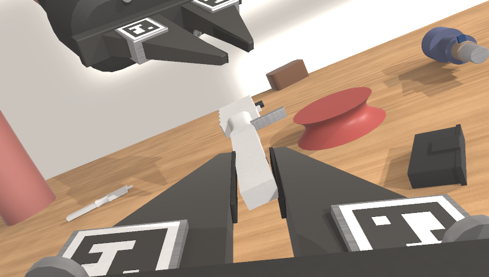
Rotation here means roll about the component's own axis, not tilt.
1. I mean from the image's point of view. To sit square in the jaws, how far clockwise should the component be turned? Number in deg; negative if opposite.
18
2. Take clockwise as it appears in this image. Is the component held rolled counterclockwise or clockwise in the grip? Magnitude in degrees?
counterclockwise, 18 degrees
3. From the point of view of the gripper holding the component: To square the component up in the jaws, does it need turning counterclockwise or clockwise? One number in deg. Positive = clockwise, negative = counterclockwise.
18
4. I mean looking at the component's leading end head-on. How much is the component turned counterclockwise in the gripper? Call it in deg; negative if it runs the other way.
-18
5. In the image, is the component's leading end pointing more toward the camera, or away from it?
away
